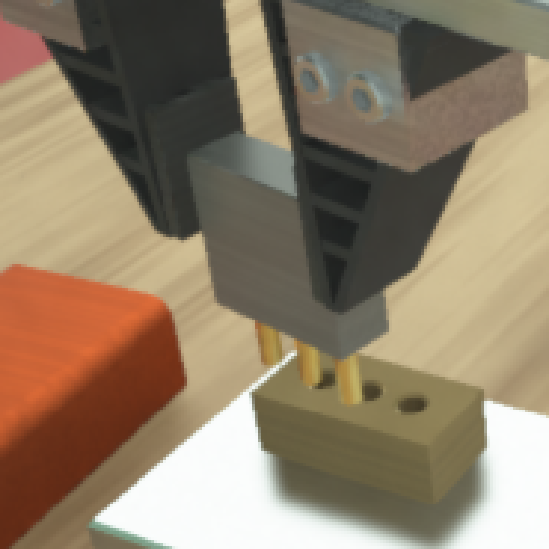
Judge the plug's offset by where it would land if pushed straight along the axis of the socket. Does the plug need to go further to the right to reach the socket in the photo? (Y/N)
Y
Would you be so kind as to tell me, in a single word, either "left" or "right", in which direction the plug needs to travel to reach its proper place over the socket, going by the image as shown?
right
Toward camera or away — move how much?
8.9 mm away from the camera.
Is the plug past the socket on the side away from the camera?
No
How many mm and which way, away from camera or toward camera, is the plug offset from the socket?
8.9 mm toward the camera.
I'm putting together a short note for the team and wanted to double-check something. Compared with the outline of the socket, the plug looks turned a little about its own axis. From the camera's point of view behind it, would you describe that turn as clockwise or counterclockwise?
Clockwise
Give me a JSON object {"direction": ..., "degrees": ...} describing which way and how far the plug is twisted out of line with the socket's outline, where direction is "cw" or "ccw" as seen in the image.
{"direction": "cw", "degrees": 11}
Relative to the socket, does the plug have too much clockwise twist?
Yes.
